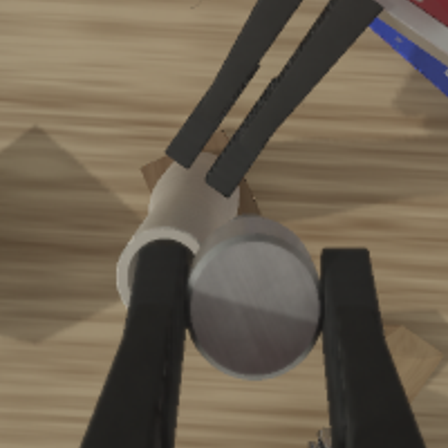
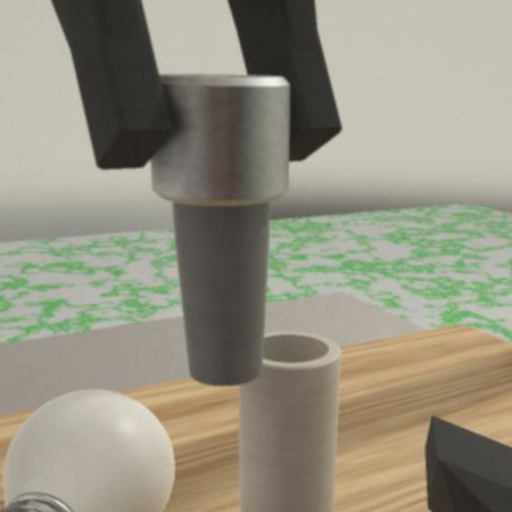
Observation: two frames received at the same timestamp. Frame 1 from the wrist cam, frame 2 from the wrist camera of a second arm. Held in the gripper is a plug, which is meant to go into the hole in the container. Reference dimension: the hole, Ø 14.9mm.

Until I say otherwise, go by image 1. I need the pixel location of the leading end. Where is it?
[249, 245]

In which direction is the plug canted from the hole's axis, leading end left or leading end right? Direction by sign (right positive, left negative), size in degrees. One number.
-1

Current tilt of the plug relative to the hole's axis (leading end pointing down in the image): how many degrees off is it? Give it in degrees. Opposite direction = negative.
+1

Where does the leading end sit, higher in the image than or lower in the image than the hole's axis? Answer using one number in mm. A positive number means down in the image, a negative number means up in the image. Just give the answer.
-7

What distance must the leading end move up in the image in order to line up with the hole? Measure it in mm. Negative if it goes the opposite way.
-7

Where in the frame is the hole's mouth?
[164, 276]

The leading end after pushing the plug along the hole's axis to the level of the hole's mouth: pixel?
[249, 243]

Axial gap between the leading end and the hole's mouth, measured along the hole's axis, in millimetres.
1 mm

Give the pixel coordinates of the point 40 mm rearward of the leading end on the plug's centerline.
[253, 296]

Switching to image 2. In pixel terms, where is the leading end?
[225, 370]

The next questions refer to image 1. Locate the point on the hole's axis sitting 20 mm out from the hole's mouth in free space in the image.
[152, 305]

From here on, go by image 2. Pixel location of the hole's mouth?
[289, 347]

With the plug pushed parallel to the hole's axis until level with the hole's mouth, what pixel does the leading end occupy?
[226, 378]

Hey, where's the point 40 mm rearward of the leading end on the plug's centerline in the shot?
[219, 123]

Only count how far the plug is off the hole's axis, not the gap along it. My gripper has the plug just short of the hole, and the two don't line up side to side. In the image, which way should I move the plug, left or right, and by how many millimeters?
Right, 11 mm

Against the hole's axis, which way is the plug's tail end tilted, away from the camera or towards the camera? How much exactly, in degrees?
towards, 2°
